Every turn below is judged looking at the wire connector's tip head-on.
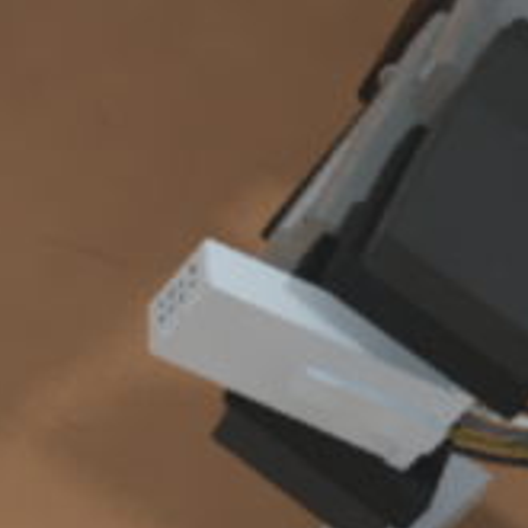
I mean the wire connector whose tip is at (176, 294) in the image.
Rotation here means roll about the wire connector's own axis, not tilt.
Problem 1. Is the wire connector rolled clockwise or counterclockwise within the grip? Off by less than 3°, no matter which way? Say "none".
clockwise
